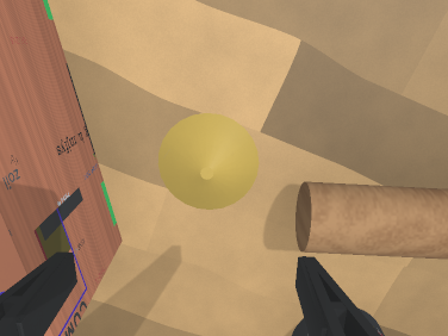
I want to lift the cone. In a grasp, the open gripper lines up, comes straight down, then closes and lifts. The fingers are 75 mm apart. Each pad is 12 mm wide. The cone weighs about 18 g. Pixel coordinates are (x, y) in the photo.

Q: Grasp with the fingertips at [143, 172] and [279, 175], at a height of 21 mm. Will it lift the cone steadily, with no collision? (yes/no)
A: no
